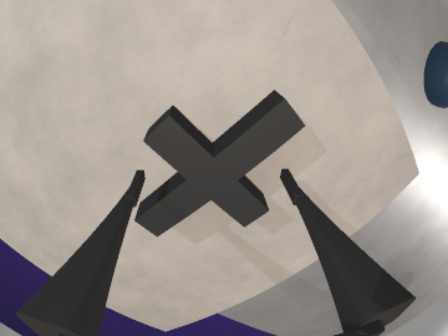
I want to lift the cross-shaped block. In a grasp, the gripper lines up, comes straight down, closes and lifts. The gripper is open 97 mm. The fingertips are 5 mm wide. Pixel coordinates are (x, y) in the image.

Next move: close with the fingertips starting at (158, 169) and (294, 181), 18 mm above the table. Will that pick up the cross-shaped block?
Yes
